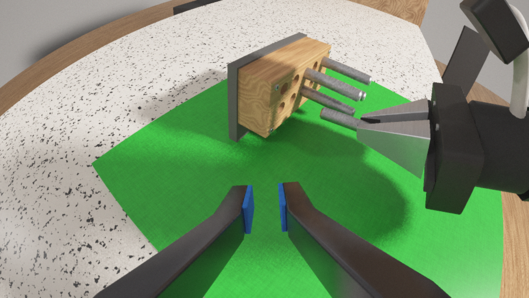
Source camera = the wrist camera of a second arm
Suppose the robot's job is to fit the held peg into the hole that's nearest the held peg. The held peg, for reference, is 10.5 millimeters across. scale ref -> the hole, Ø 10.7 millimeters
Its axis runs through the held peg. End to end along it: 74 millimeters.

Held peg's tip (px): (321, 112)
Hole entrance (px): (292, 98)
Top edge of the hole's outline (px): (295, 92)
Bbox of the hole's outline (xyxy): [289, 92, 295, 104]
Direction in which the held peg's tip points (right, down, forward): [-0.86, -0.36, 0.36]
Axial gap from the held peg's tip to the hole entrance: 29 mm
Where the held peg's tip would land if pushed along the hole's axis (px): (291, 98)
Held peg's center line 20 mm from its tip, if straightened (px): (342, 123)
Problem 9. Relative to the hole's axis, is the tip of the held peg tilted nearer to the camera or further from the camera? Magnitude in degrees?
1.5° nearer
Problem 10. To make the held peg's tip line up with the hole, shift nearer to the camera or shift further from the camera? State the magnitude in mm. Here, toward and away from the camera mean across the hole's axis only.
Can't tell exactly from this view: somewhere between 5 mm nearer and 6 mm further. I'd look again from closer, or from another side.
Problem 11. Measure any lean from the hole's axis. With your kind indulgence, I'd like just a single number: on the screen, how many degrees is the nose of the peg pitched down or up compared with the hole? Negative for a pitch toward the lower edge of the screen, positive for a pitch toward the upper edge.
-6.9°
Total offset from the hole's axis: 2 mm
